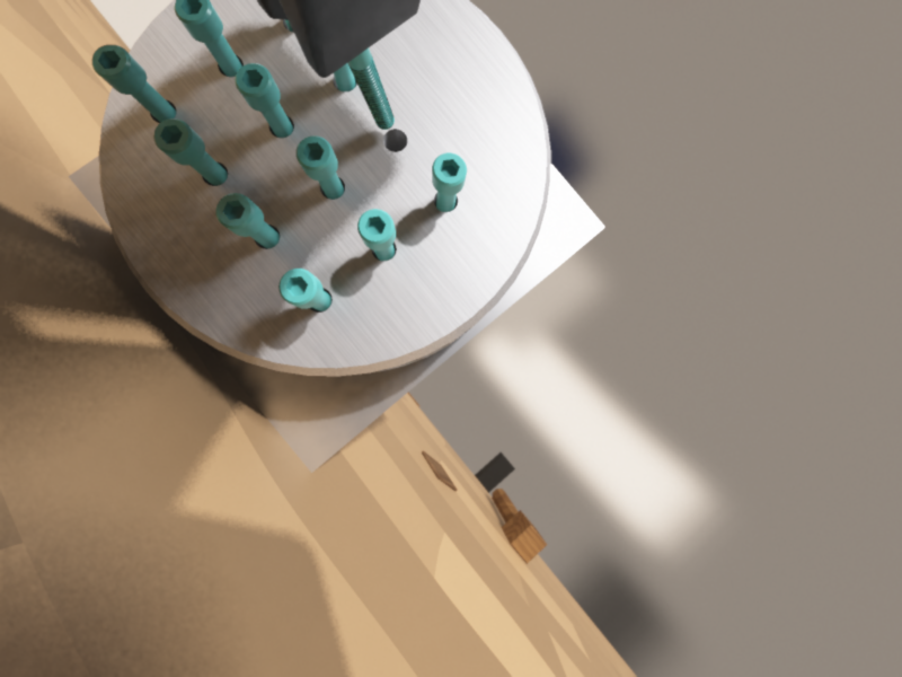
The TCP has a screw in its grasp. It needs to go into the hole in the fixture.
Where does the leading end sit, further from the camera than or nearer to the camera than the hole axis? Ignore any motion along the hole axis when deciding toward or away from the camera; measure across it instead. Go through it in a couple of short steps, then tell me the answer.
Leading end at (385, 120), hole at (395, 140)
Gap along the axis ≈ 3.2 mm
Pushed straight in, it lands at (387, 130)
Its miss has a component of 10.3 px further from the camera
Scale that way ≈ 4.62 px/mm
Offset = 10.3 / 4.62 = 2.2 mm
So: further
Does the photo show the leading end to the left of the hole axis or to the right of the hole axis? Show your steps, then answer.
Leading end at (385, 120), hole at (395, 140)
Gap along the axis ≈ 3.2 mm
Pushed straight in, it lands at (387, 130)
Its miss has a component of 6.9 px to the left
Scale that way ≈ 4.82 px/mm
Offset = 6.9 / 4.82 = 1.4 mm
So: left
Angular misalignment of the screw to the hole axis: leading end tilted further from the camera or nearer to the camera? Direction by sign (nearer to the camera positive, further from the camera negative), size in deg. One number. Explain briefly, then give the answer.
Leading end at (385, 120)
10 mm back along its center line: (371, 86)
If it were straight, that would be at (378, 81)
The difference has a component of 4.1 px nearer to the camera
At about 5.54 px/mm, that's 4.1 / 5.54 = 0.7 mm
Its rear end leans asin(0.7 / 10) = 4° that way, so its leading end points further from the camera
So: -4
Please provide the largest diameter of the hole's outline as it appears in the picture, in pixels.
25 px
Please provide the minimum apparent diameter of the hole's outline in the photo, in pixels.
23 px
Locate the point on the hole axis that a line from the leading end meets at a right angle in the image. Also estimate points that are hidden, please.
(394, 130)
